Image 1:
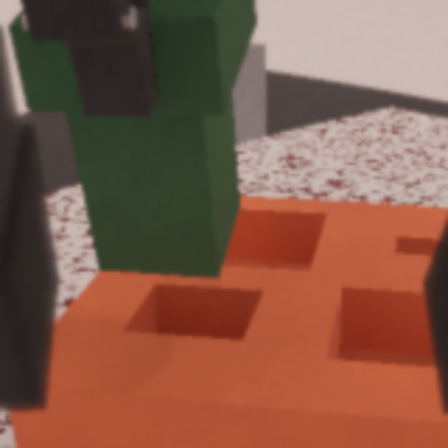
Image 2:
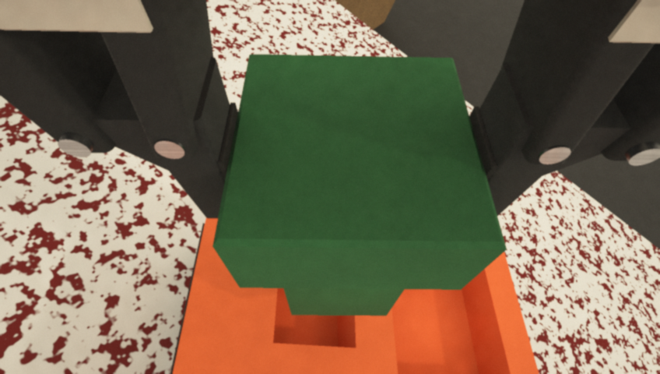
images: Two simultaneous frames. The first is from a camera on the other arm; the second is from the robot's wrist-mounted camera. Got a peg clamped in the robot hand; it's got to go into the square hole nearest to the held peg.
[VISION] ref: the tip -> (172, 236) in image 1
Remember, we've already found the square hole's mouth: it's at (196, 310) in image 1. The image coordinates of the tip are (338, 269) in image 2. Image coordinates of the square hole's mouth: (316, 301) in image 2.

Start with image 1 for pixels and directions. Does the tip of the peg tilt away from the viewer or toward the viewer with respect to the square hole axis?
Away

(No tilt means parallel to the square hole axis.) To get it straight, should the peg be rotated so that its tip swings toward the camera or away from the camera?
Toward the camera

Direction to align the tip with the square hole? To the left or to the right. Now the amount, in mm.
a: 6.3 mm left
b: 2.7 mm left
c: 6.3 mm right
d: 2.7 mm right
c

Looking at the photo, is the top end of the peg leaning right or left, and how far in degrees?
Left, 4°

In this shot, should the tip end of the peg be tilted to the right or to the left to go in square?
It should be tilted to the left.

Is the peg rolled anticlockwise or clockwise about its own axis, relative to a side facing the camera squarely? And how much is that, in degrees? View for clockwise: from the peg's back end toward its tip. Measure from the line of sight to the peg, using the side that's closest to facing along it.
Clockwise, 18°

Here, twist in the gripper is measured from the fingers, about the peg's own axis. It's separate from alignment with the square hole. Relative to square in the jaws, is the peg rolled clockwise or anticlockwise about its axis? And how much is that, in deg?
0°

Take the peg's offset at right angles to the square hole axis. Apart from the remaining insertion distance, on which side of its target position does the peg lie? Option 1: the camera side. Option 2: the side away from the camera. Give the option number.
2

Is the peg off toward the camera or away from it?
away

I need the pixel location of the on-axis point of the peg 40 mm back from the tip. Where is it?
(156, 122)

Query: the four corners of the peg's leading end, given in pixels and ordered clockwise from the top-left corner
(131, 198), (241, 204), (219, 279), (98, 270)

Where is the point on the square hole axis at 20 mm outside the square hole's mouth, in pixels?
(193, 249)

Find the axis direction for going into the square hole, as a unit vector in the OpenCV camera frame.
[0.03, 0.90, 0.44]

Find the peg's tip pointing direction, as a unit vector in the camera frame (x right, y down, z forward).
[0.09, 0.71, 0.70]

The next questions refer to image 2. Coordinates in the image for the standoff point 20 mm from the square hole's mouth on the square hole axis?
(332, 288)

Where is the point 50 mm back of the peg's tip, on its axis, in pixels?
(346, 209)

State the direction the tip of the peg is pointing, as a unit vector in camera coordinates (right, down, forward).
[-0.02, 0.53, 0.85]

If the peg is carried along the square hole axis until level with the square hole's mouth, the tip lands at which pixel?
(320, 286)

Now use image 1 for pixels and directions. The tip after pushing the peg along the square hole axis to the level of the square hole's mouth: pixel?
(175, 306)
